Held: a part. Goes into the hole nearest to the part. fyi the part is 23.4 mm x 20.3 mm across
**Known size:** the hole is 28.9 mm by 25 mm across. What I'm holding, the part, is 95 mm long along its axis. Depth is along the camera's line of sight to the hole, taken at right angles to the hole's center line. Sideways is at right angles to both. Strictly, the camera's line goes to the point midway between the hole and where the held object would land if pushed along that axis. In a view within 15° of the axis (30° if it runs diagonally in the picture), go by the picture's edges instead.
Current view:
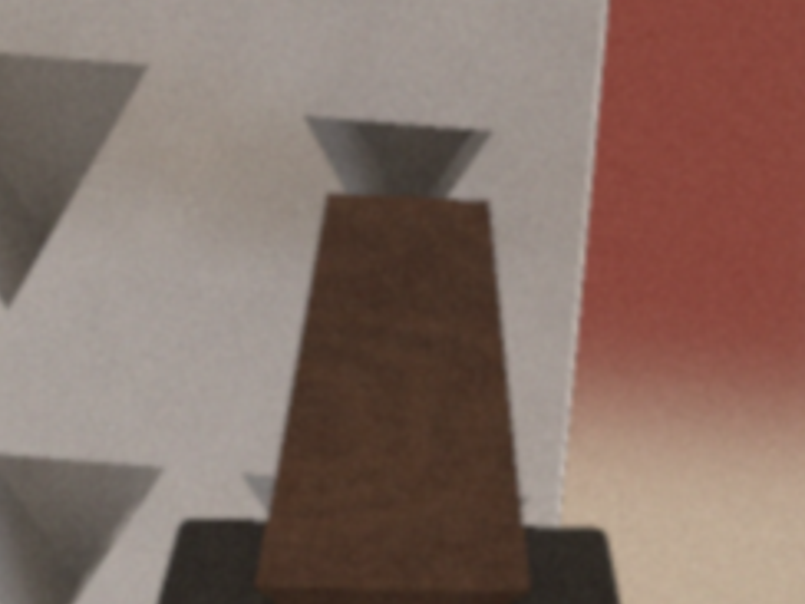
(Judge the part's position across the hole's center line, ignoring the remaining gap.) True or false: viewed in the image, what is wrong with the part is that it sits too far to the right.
True

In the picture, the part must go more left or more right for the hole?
More left

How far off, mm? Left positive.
-4.7 mm

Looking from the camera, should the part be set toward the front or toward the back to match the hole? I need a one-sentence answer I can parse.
It should be set toward the front.

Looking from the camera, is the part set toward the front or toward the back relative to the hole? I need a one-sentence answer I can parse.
It is set toward the back.

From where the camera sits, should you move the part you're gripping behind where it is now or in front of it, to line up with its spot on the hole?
In front

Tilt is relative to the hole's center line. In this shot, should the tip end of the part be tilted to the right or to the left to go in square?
It should be tilted to the right.

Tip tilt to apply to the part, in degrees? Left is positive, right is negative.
-5.9°

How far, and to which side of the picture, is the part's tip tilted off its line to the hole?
5.9° to the left
